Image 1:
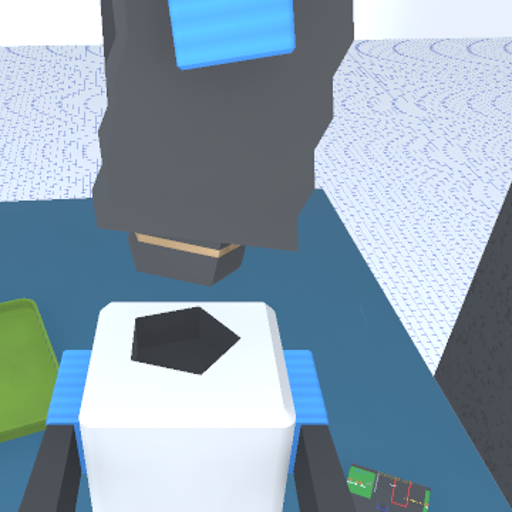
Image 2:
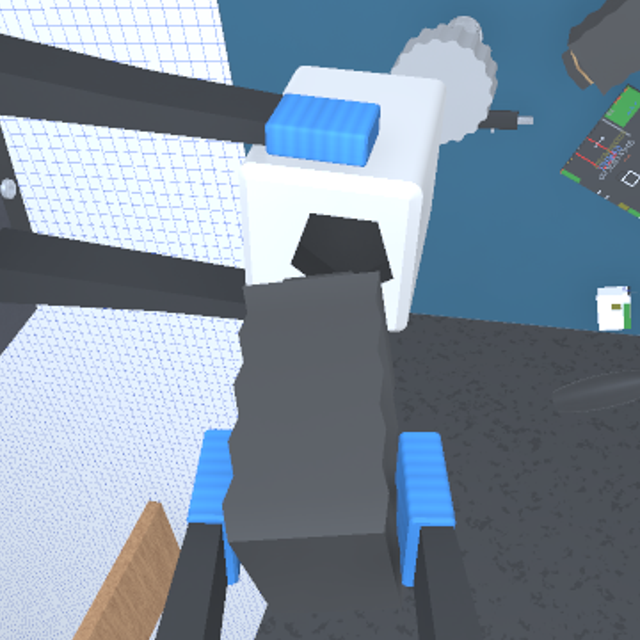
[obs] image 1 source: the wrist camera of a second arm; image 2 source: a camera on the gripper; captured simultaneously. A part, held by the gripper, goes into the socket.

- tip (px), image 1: (180, 263)
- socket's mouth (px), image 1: (181, 338)
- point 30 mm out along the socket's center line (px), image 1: (180, 184)
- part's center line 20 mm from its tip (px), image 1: (202, 142)
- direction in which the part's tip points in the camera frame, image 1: [-0.17, 0.89, 0.43]
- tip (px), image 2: (325, 306)
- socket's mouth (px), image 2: (342, 257)
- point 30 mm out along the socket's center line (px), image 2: (308, 356)
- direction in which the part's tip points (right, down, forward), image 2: [0.01, -0.83, 0.56]
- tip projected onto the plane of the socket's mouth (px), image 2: (342, 256)
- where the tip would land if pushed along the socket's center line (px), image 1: (181, 338)

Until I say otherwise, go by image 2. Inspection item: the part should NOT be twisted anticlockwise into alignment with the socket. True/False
True

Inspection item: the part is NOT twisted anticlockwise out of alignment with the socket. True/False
False

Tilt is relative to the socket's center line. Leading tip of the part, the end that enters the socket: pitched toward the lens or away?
Toward the lens

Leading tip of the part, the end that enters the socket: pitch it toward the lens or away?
Away

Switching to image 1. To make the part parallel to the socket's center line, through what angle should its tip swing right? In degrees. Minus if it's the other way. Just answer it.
10
